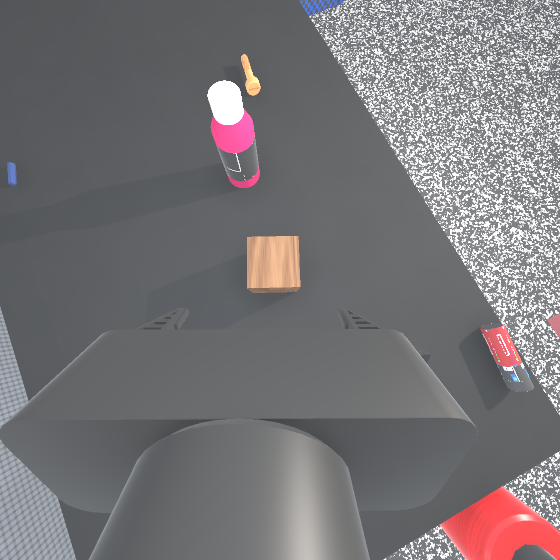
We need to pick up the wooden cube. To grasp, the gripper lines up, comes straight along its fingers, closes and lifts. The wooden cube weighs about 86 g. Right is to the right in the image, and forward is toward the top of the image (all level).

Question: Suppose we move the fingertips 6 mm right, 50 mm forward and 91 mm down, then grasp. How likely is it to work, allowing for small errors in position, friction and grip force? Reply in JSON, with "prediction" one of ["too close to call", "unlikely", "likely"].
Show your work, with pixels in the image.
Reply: Open fingertips: (230, 265) and (318, 266)
Their height above the table: 24 mm
Way in: clear.
The fingers overlap it by 36 mm from their tips.
Width at the pads: 52 mm
Once gripped, the pads press on it head-on.
Weight: about 86 g
Center of mass: (273, 266)
The pads can hold that.
Answer: {"prediction": "likely"}
